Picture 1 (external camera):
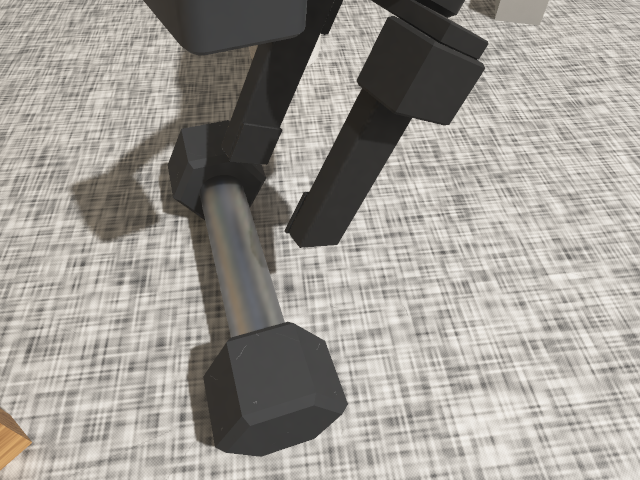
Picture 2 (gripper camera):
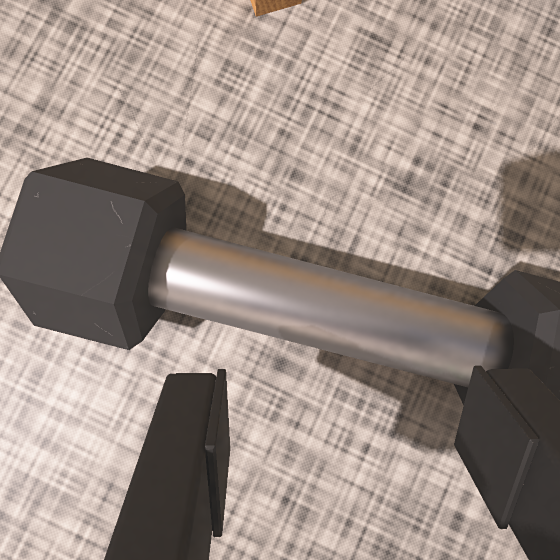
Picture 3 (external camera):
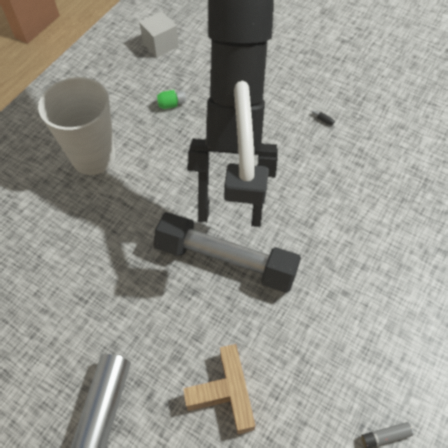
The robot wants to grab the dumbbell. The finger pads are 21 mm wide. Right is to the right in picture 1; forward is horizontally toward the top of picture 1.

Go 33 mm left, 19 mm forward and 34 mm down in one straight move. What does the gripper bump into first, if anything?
The dumbbell
